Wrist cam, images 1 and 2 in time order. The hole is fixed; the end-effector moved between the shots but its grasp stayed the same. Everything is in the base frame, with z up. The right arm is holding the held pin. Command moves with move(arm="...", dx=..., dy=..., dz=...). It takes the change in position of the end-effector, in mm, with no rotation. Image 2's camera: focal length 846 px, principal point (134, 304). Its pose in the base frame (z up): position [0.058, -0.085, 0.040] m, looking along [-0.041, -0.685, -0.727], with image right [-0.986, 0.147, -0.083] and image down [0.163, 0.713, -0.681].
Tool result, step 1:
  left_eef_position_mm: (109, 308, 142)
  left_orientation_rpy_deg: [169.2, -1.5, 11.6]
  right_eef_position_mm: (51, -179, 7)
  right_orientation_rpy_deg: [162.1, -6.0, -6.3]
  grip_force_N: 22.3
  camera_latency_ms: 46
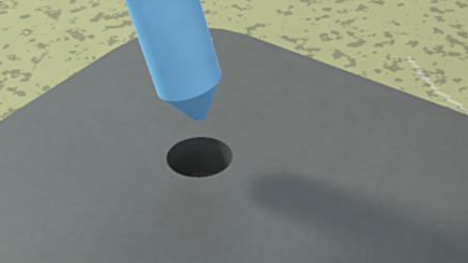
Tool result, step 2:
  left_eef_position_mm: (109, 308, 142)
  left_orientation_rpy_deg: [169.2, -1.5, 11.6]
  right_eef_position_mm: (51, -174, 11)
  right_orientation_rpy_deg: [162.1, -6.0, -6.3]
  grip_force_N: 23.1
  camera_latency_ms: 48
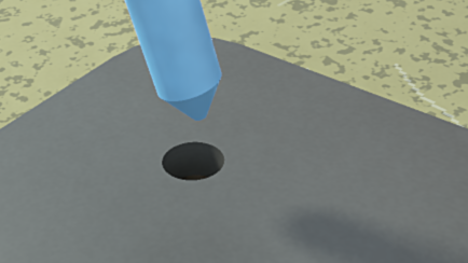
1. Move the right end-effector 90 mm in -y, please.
move(arm="right", dx=0, dy=-90, dz=0)

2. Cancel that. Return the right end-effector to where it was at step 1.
move(arm="right", dx=0, dy=-5, dz=-4)
